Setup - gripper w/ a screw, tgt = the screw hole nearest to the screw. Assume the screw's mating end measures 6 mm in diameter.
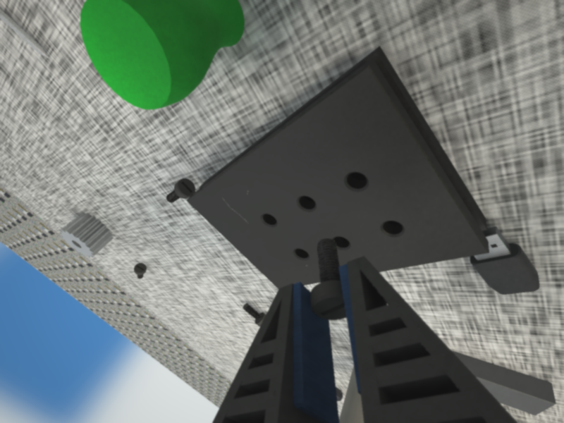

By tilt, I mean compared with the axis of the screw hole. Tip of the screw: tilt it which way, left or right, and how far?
20.2° to the right

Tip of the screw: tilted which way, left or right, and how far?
20.2° to the left

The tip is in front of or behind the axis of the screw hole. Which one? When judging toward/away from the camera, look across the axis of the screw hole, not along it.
Behind

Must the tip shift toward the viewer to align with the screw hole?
Yes

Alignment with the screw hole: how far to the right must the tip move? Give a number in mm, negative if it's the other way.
1.6

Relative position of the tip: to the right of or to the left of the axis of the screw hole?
Left

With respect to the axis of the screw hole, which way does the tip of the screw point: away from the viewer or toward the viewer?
Away

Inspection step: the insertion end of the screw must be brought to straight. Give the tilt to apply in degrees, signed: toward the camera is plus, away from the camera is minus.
7.6°

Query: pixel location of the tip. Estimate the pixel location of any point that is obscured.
(326, 244)

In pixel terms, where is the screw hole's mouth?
(356, 182)

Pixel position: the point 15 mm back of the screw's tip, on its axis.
(331, 285)

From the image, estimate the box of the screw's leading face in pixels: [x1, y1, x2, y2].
[316, 237, 336, 251]

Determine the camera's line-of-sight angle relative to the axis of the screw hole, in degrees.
37.8

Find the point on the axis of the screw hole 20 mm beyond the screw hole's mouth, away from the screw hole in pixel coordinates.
(342, 219)

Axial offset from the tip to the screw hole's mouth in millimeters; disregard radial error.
29.2 mm

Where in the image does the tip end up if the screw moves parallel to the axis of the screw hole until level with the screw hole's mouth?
(349, 187)

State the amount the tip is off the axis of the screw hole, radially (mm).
3.7
